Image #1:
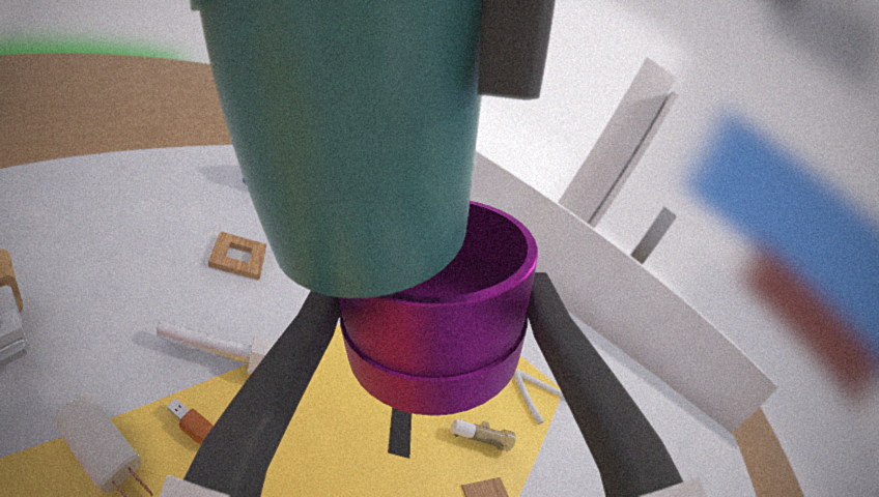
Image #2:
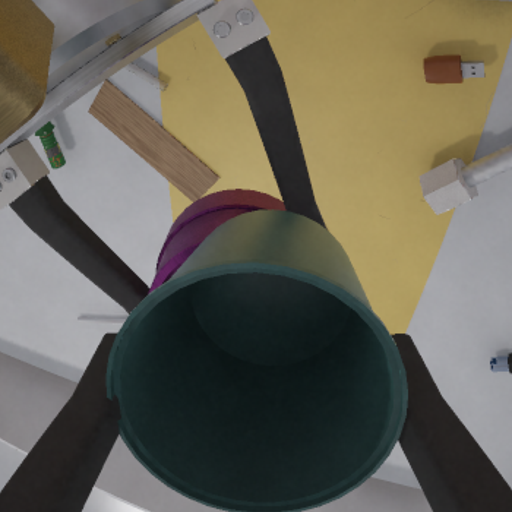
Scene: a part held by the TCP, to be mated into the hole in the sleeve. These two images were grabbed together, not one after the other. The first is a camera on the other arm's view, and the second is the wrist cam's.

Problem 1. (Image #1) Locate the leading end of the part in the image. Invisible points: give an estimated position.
(367, 224)
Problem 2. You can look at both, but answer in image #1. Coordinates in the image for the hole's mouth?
(434, 236)
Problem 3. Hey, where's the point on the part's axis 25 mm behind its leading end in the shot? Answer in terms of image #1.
(357, 140)
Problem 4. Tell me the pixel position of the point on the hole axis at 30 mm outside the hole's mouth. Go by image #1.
(435, 140)
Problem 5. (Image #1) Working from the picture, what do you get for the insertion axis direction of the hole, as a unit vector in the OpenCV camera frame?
[-0.01, 0.85, 0.52]
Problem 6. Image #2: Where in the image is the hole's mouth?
(234, 320)
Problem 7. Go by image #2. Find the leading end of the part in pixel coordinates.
(271, 293)
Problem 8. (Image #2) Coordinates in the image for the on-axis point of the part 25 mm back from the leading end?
(266, 326)
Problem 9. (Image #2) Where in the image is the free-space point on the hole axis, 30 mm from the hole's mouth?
(231, 375)
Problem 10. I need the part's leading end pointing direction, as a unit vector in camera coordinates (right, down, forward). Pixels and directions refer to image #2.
[0.06, -0.39, 0.92]
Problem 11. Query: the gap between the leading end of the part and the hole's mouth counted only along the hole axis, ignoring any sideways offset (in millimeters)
8.4
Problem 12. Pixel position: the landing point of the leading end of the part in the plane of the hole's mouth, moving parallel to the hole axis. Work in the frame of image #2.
(270, 280)
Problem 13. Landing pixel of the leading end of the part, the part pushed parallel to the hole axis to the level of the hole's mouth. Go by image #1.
(370, 249)
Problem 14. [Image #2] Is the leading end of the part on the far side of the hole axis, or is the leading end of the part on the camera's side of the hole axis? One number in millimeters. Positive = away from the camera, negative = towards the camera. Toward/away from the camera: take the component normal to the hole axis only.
-16.2
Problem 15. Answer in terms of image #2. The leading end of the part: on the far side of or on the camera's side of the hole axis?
Camera's side
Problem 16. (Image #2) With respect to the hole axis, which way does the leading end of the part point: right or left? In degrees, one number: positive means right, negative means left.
5
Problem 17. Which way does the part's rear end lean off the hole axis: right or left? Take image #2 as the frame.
Left
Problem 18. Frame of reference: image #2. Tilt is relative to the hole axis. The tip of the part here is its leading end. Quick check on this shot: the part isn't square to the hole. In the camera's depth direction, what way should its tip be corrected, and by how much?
Toward the camera, 8°
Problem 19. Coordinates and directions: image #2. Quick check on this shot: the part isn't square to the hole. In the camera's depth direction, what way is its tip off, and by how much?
Away from the camera, 8°
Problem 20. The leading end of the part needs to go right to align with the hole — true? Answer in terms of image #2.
No
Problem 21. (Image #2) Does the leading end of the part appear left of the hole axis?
No
